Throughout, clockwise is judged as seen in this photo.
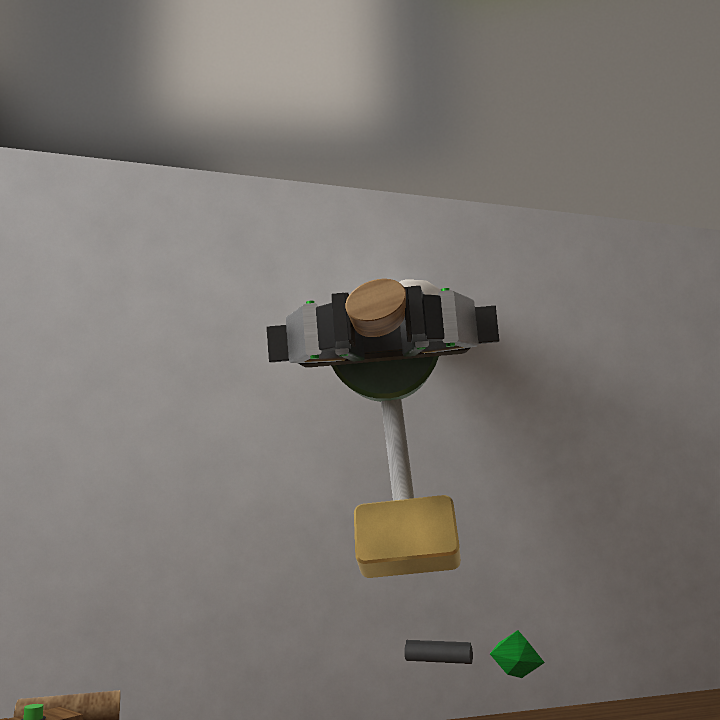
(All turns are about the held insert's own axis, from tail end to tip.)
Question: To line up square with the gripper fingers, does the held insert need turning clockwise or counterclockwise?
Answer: clockwise
